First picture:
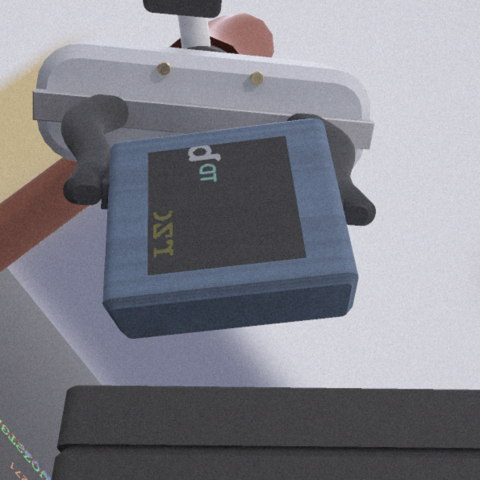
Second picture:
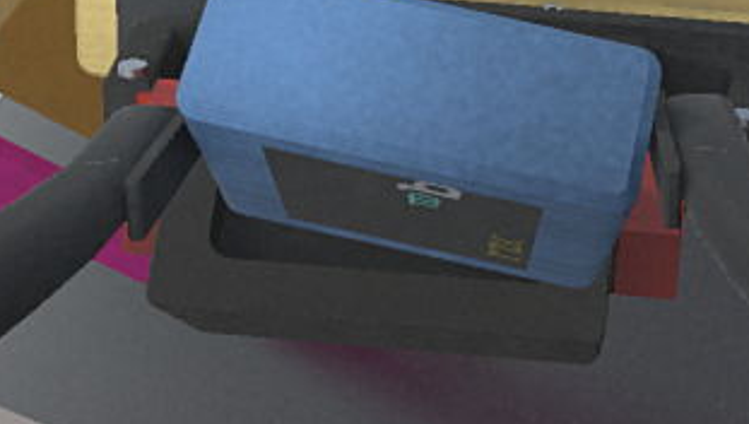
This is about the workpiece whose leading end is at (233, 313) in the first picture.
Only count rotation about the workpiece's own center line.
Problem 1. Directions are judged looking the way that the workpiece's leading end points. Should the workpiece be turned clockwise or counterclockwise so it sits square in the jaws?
Counterclockwise
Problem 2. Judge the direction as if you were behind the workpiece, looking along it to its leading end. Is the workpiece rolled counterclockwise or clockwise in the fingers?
Clockwise
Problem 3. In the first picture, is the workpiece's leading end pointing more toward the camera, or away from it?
Toward
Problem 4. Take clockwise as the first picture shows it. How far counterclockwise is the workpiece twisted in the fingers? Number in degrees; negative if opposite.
12.8
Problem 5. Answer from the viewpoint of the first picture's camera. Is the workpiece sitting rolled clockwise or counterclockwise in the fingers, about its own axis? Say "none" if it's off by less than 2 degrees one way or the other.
Counterclockwise
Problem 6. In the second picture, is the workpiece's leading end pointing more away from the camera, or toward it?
Away
